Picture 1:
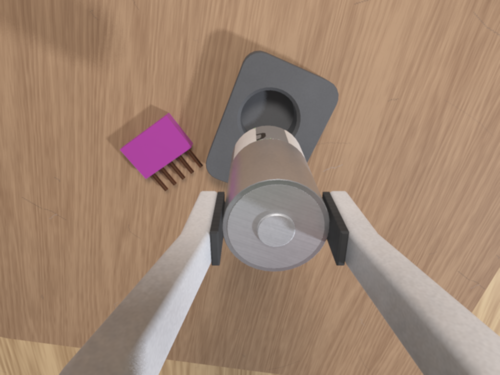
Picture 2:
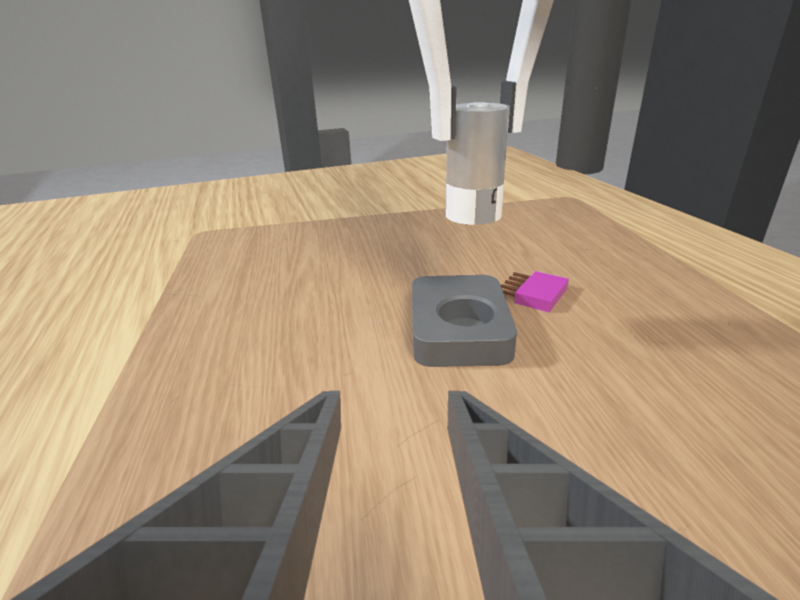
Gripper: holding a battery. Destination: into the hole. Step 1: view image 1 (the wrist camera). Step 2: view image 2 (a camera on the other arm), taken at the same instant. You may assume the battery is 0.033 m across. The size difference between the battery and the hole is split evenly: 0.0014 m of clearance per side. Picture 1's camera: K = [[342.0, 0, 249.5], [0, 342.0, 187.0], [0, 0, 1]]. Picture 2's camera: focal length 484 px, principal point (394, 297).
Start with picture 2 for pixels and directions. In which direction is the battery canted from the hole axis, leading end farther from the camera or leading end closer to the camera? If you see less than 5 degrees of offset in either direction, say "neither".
neither
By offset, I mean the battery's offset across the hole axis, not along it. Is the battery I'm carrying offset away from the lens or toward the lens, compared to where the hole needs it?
It's offset away from the lens.
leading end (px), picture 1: (266, 160)
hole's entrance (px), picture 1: (268, 120)
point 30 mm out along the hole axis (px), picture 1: (272, 132)
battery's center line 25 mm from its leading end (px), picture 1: (269, 181)
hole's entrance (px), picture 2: (466, 309)
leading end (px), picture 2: (473, 215)
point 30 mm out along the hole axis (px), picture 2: (468, 268)
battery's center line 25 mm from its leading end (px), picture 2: (475, 173)
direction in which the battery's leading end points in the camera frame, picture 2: [0.03, 0.88, 0.48]
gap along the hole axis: 61.9 mm
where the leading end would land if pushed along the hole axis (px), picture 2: (469, 305)
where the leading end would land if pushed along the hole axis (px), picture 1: (261, 126)
